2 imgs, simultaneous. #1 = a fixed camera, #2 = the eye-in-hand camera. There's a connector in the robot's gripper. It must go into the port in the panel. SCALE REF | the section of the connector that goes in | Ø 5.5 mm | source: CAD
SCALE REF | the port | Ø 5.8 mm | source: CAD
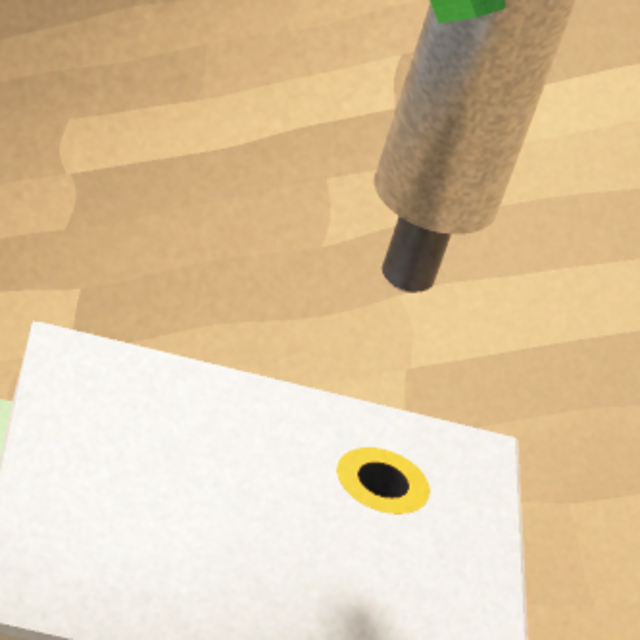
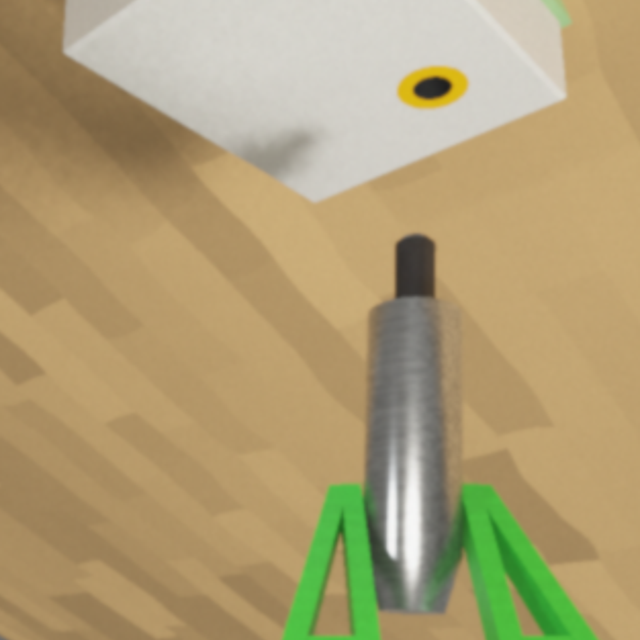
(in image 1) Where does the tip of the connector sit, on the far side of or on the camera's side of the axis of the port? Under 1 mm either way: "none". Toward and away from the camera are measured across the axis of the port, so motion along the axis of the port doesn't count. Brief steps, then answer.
Image 1: tip at x=406, y=280, port at x=383, y=480
Image 2: tip at x=415, y=239, port at x=432, y=88
Let g be the gap along the axis, d the offset away from image 1's camera, and s the offset to the right in image 1
s ≈ -5.3 mm
In image 1 it looks 19.4 mm out along the axis: 0.78 g + 0.62 d + 0.01 s = 19.4
In image 2 it looks -3.3 mm across the axis (right is positive): 0.95 d + 0.3 s = -3.3
Solving: g = 26.4 mm, d = -1.8 mm
Final answer: Camera's side

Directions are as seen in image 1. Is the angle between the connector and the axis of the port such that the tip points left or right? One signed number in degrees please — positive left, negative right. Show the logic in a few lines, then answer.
Tip at x=406, y=280
30 mm back along its center line: x=493, y=28
If it were straight, that would be at x=502, y=24
The difference has a component of 7.3 px left
At about 10.9 px/mm, that's 7.3 / 10.9 = 0.7 mm
Its rear end leans asin(0.7 / 30) = 1° that way, so its tip points right
Final answer: -1

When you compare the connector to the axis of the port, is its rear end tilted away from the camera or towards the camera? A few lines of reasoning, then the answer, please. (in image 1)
If it were straight, the connector would be seen about 56° from end-on
It's seen about 54° from end-on
Its rear end leans 56 - 54 = 2° towards the camera, so its tip points away from the camera
Final answer: Towards
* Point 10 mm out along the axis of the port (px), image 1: x=411, y=410
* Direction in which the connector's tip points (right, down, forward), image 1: [-0.22, 0.72, 0.66]
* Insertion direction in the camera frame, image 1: [-0.25, 0.73, 0.63]
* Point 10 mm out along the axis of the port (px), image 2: x=435, y=148
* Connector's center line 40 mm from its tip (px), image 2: x=412, y=532
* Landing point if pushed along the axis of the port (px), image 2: x=408, y=71
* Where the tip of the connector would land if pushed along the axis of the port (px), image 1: x=333, y=472

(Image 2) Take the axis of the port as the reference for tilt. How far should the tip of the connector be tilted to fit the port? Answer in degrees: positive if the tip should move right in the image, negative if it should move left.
-3°

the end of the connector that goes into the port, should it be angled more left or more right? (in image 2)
left
